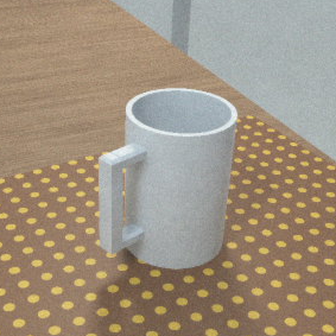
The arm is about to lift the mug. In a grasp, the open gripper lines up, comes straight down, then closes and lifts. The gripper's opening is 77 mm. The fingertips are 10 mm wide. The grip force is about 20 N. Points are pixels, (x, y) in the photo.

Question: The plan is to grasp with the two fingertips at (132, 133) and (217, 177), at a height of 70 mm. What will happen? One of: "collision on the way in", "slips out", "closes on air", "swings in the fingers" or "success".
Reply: success
